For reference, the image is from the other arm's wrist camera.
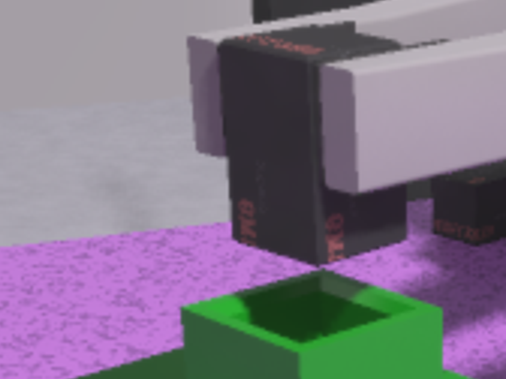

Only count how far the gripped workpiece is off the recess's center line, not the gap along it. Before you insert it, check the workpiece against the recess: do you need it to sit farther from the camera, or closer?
Closer
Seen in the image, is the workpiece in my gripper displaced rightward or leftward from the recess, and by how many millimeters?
Rightward, 2 mm
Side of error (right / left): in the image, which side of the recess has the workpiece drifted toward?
Right
